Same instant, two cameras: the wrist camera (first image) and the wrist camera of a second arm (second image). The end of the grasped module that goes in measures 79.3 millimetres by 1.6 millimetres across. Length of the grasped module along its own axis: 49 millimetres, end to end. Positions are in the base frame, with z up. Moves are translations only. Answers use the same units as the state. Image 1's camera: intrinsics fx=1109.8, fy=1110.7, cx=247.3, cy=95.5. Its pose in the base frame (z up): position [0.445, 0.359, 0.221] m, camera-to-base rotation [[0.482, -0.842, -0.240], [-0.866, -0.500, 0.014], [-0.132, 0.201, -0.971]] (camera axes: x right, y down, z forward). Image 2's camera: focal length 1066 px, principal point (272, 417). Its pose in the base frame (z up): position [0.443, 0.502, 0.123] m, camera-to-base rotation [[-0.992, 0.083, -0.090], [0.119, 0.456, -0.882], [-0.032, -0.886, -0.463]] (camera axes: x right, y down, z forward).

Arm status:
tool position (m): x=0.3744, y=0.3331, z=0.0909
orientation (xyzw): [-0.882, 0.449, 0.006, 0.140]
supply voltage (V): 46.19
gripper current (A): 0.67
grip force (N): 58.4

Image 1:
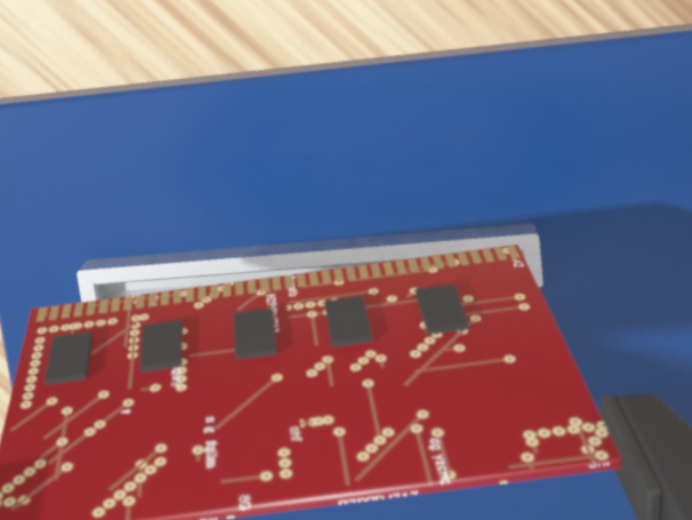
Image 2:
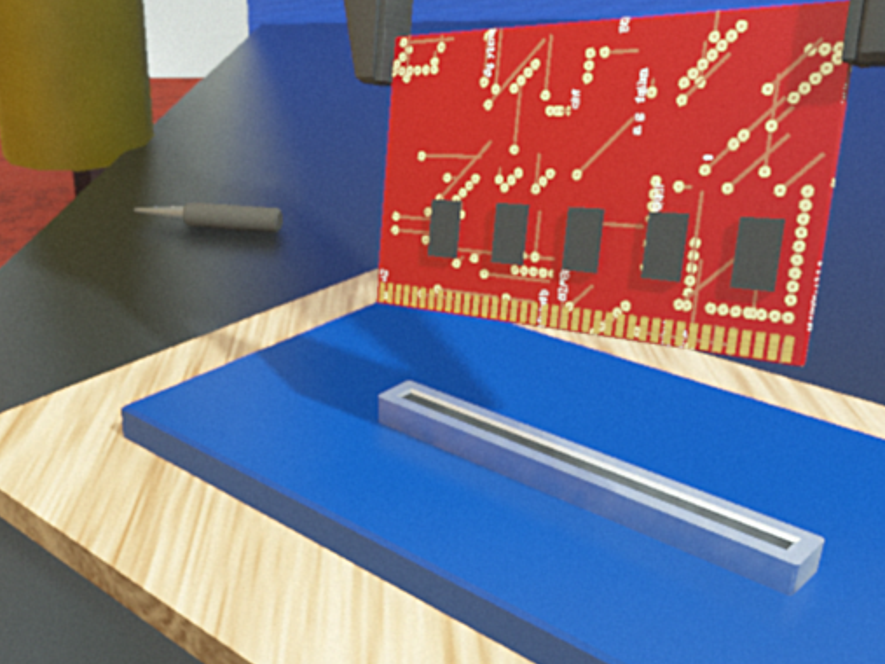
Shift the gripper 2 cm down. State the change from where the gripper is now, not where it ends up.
x=0.0000, y=0.0000, z=-0.0200
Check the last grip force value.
58.4 N
